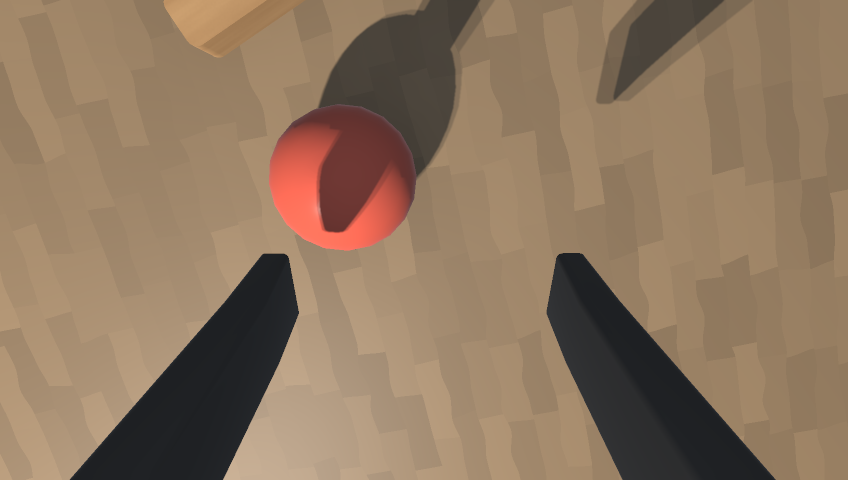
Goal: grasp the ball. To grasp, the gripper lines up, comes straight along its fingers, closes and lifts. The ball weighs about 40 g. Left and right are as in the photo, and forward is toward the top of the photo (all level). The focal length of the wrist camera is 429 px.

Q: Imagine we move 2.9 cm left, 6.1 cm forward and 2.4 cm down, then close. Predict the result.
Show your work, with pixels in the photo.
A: Open fingertips: (208, 61) and (440, 61)
Their height above the table: 4.4 cm
Way in: clear.
Between the pads: nothing. They close 0.5 cm to the side of it.
Answer: The fingers miss it, and close on air.
